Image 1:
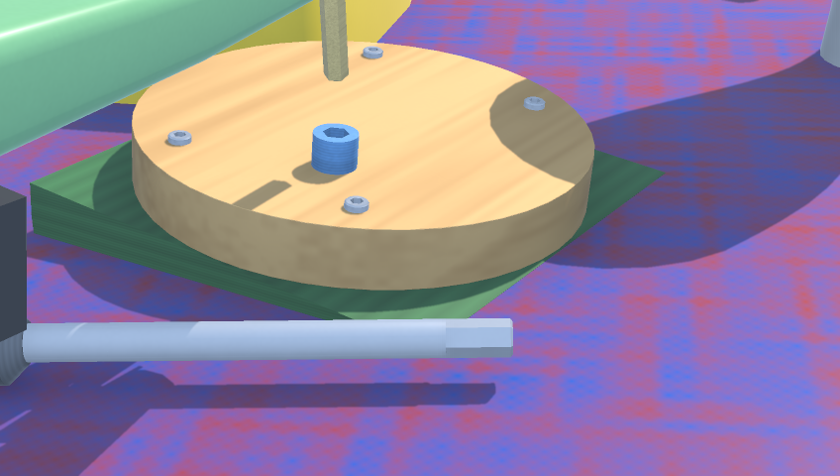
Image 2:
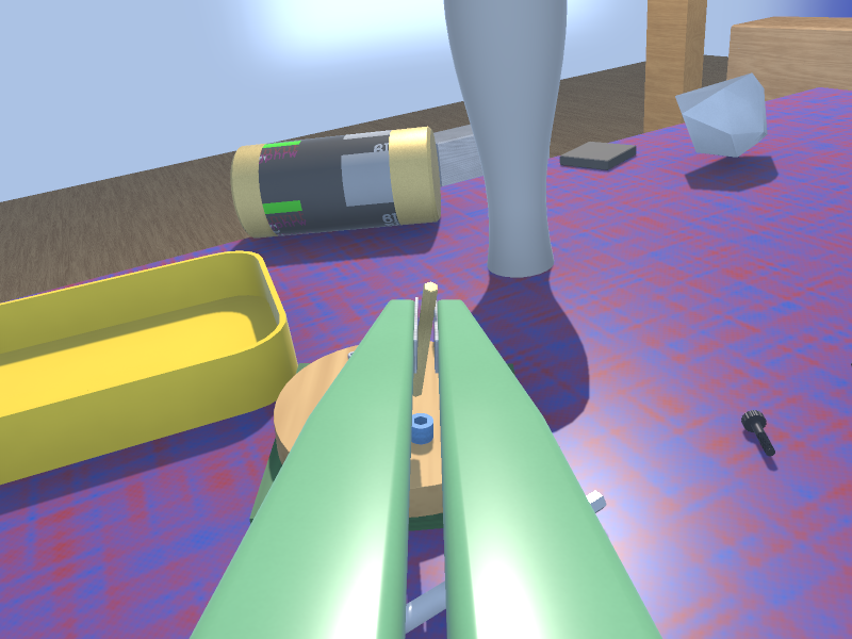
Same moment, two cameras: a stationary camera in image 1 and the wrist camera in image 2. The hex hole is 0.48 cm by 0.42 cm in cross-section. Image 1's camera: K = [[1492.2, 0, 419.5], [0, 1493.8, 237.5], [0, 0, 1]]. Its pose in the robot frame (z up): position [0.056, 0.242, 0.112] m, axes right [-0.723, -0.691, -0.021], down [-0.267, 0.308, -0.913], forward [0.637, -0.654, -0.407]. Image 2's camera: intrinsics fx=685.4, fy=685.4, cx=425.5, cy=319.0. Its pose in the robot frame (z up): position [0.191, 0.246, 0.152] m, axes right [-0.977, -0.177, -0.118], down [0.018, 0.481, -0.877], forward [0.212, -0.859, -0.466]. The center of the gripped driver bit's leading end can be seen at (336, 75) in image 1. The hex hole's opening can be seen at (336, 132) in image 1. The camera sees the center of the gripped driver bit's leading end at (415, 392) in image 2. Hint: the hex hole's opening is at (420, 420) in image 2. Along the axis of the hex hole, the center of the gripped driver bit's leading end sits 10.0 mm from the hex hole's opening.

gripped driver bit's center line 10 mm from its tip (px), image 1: (333, 29)
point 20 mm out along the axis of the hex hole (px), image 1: (341, 25)
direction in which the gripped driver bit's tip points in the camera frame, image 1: [0.00, 0.71, 0.71]
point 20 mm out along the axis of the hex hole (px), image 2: (420, 367)
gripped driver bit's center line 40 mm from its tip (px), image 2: (429, 299)
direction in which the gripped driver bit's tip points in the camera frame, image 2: [-0.10, 0.70, 0.70]
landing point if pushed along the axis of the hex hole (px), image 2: (415, 418)
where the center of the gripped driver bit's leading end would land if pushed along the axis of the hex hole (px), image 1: (333, 127)
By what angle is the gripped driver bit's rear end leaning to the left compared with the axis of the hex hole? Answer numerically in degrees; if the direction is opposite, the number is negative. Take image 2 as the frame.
-6
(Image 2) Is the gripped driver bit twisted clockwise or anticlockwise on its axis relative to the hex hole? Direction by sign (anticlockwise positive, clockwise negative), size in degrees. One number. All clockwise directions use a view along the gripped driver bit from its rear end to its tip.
0
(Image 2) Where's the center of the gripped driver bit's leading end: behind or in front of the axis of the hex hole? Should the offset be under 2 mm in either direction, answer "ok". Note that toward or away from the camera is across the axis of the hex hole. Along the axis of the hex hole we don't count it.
ok
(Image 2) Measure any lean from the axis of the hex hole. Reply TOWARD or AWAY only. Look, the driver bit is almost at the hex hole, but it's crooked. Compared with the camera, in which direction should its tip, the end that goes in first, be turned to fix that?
TOWARD
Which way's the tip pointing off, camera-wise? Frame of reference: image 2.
Away from the camera.
